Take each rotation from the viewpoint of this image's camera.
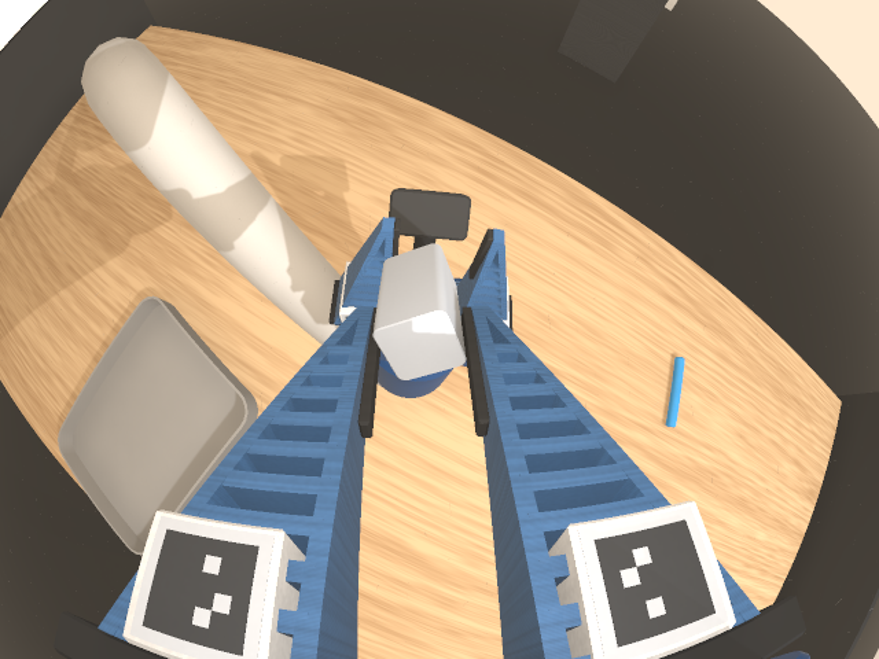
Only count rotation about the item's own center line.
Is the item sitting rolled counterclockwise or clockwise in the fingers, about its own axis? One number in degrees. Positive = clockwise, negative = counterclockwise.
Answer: -20
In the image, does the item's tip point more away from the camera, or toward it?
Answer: Away
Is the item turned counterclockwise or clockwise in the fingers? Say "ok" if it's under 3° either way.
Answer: Counterclockwise
